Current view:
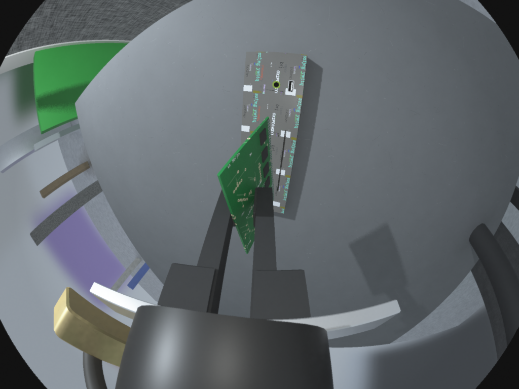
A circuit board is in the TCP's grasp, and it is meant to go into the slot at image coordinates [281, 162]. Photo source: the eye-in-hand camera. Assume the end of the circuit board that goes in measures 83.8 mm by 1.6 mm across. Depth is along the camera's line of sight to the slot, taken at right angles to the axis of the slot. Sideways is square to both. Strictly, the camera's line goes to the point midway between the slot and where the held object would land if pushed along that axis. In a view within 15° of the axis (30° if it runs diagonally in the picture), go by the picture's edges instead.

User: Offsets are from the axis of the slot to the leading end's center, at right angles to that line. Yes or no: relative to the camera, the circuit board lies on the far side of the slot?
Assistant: No
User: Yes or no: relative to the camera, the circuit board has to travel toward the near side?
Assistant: No
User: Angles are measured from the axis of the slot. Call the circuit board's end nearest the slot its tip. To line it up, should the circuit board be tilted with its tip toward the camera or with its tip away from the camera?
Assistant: Tilt it 19° with its tip away from the camera.
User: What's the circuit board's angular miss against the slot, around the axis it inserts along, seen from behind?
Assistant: 4 degrees counterclockwise
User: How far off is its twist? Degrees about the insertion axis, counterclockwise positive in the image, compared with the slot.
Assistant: +4
